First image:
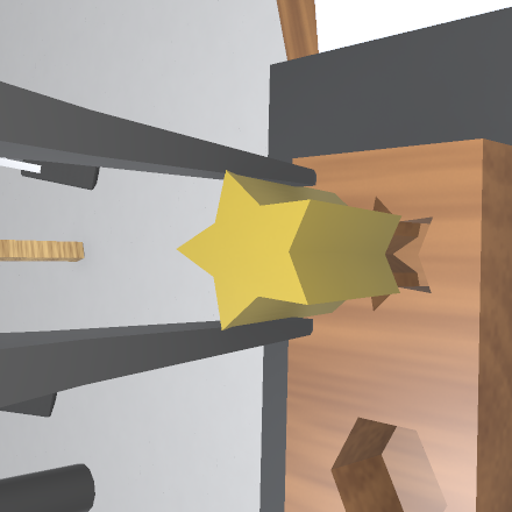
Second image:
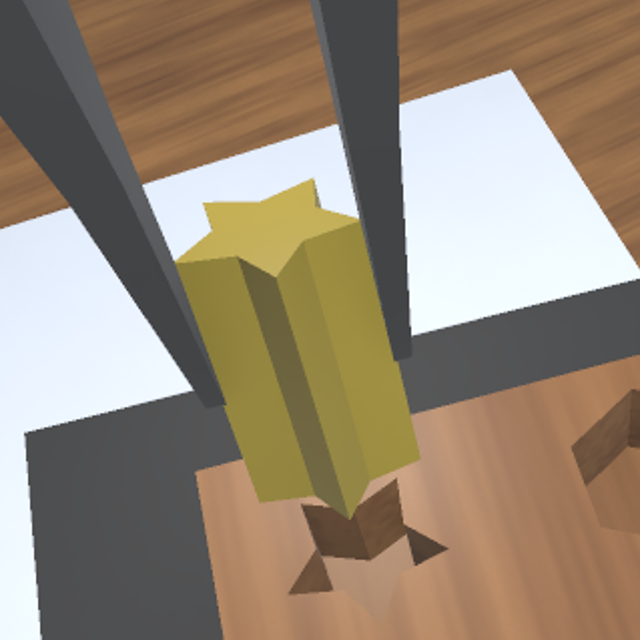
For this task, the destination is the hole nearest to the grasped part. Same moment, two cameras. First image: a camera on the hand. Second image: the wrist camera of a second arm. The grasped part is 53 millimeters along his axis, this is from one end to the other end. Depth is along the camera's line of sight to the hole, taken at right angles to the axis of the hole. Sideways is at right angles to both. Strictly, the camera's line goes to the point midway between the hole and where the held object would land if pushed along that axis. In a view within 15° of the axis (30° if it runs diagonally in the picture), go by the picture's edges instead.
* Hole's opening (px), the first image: (389,254)
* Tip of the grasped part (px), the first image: (351,253)
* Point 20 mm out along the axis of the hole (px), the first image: (343,253)
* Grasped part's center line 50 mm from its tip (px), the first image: (253,250)
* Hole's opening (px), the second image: (363,548)
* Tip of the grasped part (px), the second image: (337,464)
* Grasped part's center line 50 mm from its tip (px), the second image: (270,241)
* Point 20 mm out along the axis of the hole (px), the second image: (347,502)
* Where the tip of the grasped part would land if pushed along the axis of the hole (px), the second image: (357,522)
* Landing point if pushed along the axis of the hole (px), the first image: (407,254)
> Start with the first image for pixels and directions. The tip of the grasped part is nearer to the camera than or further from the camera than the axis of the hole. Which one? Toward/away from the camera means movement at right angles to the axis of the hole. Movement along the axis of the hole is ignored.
Nearer
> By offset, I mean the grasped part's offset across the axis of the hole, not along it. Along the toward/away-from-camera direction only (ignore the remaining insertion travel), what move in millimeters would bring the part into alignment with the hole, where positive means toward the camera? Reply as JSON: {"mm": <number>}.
{"mm": -6.2}
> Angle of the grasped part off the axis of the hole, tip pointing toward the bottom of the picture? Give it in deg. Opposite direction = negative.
0
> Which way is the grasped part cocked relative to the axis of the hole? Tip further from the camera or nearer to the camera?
Further
